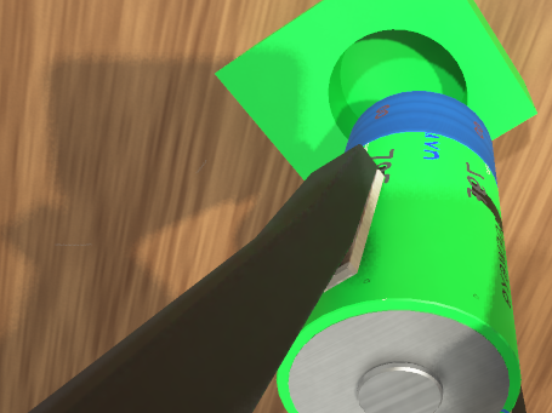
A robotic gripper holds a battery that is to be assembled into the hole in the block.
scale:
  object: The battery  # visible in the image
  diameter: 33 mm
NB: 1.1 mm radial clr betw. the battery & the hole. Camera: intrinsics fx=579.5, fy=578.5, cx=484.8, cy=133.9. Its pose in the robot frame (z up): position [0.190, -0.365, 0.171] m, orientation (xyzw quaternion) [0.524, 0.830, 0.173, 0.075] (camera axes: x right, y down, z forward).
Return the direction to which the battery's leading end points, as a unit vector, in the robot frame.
[-0.12, -0.06, -0.99]
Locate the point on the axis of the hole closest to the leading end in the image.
[391, 125]
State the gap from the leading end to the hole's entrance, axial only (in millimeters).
20
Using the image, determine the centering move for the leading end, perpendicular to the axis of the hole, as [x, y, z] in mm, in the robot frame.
[-3.9, -8.9, 0.0]
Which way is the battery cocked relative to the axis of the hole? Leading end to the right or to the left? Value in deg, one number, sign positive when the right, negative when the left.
-1
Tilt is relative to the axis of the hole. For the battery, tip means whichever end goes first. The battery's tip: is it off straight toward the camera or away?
Toward, by 8°.
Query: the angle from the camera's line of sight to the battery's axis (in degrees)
32
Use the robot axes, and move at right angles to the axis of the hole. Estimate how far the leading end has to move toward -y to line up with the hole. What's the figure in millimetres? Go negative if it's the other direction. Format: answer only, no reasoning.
+9
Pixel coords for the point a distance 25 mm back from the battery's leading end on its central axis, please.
[415, 224]
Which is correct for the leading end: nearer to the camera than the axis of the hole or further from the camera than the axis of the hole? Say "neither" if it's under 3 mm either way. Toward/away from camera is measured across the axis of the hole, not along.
Further
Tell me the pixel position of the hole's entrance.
[398, 98]
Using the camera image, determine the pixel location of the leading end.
[421, 155]
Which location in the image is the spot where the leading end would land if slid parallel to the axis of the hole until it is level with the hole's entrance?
[424, 125]
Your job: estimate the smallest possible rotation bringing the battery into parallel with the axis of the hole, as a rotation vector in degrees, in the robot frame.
[3, -7, 0]
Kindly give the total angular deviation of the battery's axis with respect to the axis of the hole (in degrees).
8
